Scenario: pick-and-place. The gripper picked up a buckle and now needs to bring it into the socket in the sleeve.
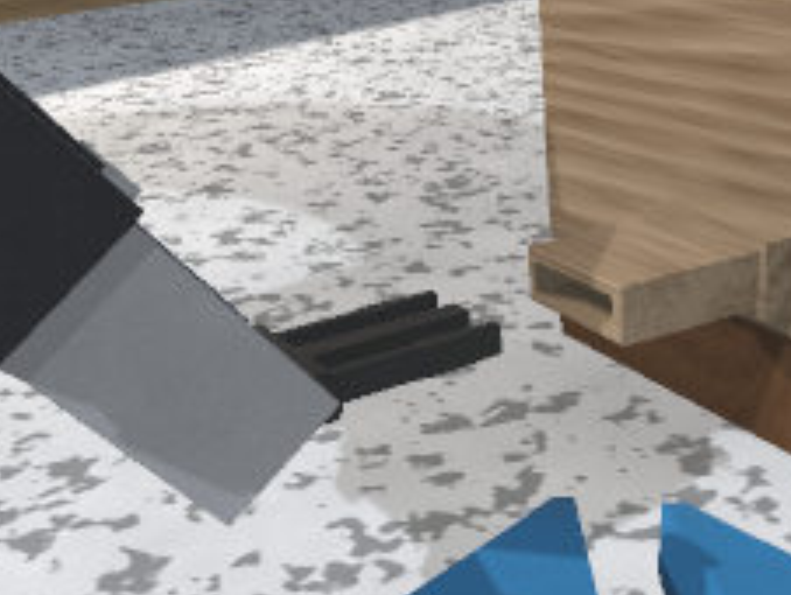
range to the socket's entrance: 23.4 cm

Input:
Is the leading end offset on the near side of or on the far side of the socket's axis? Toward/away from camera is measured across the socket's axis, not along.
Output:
near side

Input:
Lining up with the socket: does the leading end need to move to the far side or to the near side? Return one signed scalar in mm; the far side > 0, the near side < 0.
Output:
6
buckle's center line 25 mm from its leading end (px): x=329, y=360
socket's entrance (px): x=572, y=294

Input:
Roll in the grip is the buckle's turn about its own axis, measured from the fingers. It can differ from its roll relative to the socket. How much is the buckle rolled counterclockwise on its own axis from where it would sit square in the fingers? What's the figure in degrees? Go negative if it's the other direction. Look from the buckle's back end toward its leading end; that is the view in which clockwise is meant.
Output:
0

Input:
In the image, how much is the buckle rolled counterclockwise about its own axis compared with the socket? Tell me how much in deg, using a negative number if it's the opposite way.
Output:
0

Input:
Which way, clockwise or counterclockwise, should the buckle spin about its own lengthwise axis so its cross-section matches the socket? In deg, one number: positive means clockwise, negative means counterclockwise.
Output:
0
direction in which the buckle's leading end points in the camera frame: [0.81, -0.27, 0.52]
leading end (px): x=464, y=320
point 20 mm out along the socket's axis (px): x=475, y=318
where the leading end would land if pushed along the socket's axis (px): x=588, y=289

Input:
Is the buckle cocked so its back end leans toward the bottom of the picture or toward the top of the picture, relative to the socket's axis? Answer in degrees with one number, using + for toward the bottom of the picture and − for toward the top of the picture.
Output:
2
